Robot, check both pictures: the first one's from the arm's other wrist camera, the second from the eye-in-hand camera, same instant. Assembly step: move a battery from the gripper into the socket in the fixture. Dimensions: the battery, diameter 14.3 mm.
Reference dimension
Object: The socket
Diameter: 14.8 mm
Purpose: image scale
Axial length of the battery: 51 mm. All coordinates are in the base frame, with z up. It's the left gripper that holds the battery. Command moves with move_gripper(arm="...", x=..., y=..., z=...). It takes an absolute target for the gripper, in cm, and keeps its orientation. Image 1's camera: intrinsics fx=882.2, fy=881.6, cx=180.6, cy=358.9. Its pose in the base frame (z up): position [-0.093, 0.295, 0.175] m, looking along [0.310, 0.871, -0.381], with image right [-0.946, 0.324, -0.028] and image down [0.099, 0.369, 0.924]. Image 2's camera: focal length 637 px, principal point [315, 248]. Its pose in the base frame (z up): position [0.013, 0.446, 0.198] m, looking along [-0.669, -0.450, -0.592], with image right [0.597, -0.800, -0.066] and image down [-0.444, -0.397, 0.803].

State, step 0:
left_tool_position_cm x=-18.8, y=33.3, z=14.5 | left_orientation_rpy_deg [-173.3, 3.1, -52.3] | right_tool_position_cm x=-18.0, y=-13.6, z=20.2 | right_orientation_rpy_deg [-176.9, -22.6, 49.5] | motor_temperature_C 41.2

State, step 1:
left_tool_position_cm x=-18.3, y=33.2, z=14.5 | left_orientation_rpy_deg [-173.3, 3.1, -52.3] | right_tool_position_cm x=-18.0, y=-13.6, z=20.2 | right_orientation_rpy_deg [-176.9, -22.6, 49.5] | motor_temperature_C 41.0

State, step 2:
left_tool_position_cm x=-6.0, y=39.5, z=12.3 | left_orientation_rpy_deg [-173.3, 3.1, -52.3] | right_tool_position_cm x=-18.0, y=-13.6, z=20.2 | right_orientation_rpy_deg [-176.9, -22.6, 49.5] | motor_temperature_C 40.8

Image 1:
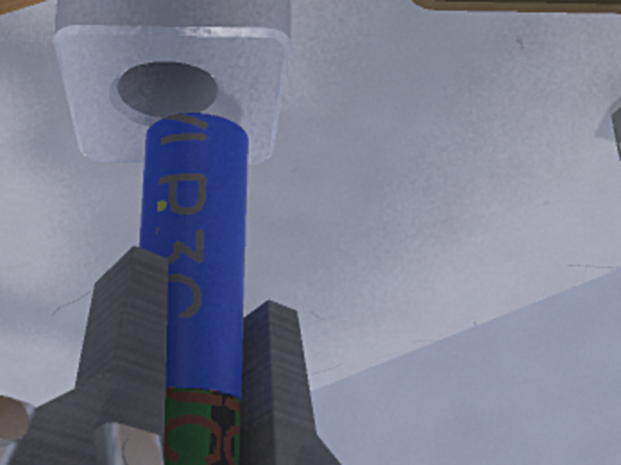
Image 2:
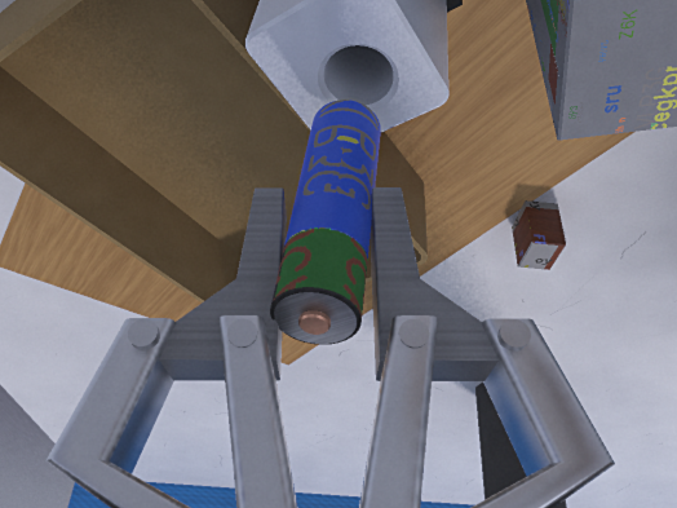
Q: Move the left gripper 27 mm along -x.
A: move_gripper(arm="left", x=-8.7, y=39.5, z=12.3)
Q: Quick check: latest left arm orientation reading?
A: [-173.3, 3.1, -52.3]
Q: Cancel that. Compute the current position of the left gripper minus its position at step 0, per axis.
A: x=12.8, y=6.2, z=-2.2
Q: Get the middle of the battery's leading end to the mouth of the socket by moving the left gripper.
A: move_gripper(arm="left", x=-5.5, y=39.7, z=11.4)
